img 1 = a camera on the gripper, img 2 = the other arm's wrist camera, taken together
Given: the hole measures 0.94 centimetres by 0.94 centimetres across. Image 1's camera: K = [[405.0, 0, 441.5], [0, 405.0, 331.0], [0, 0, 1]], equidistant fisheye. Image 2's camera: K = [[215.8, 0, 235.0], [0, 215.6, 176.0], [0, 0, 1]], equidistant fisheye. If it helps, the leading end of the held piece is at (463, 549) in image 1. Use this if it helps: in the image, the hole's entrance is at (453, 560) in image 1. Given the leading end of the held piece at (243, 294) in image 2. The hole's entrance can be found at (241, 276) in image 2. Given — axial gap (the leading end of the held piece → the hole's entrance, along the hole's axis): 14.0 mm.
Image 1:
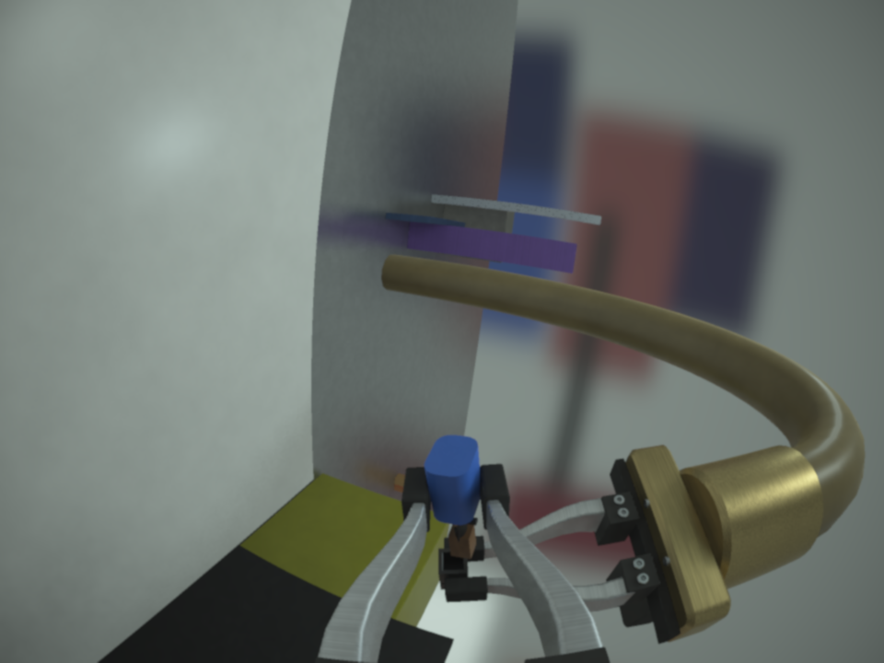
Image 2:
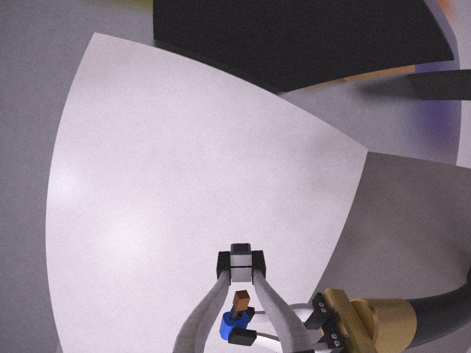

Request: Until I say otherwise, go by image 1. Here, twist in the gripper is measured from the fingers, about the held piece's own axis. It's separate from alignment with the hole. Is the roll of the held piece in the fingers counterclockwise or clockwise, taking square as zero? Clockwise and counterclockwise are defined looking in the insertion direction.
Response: Clockwise

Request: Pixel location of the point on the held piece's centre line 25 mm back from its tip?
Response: (459, 514)

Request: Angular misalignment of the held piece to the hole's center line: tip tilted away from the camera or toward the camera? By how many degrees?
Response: 10.8 degrees toward

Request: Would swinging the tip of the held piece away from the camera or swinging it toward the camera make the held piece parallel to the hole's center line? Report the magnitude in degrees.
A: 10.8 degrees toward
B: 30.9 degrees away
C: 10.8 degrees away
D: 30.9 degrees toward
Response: C

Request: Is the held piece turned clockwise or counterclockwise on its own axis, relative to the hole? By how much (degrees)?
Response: 17.8 degrees clockwise

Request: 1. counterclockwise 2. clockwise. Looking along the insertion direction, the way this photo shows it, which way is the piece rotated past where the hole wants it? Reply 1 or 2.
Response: 2

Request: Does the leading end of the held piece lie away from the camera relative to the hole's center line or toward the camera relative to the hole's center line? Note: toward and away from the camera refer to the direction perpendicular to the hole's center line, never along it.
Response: Toward

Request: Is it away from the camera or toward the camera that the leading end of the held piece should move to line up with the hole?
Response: Away

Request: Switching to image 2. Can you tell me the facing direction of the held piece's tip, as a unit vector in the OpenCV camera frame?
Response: [0.16, -0.94, -0.30]

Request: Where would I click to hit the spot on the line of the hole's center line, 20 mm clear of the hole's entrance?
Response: (241, 295)

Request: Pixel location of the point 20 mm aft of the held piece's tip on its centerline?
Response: (238, 309)

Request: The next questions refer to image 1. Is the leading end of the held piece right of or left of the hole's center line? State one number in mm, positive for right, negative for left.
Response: 5

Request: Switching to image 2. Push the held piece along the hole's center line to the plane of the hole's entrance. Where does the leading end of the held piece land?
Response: (242, 280)

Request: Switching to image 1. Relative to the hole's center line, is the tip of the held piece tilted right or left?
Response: Right

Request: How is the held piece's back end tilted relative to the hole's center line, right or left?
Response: Left

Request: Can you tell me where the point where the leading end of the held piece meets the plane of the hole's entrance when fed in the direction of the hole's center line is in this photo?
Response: (463, 561)

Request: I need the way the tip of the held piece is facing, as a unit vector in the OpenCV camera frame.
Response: [0.11, 0.91, 0.40]

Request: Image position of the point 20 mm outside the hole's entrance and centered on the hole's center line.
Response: (451, 542)
